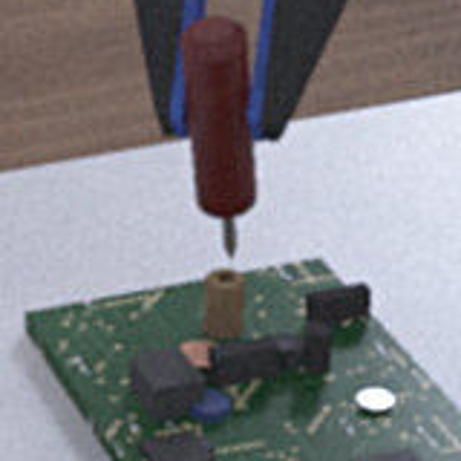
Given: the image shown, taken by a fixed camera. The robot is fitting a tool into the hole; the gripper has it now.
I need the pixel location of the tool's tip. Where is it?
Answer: (231, 259)

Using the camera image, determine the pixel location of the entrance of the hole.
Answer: (225, 276)

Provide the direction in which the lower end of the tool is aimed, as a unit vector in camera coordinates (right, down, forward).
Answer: [0.18, 0.61, 0.77]

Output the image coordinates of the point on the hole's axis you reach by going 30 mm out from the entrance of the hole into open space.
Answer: (229, 108)

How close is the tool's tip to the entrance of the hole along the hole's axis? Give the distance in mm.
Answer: 2.7 mm

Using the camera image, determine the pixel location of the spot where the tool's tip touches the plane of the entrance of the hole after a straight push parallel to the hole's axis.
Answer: (231, 274)

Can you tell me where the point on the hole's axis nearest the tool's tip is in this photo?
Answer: (225, 261)

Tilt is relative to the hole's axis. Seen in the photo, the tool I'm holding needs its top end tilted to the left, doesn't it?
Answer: No

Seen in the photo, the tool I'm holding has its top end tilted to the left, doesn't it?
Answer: Yes

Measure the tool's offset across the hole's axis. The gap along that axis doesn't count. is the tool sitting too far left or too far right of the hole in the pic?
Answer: too far right

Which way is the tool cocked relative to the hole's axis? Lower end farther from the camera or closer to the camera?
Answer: farther

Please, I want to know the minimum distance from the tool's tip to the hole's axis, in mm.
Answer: 1.2
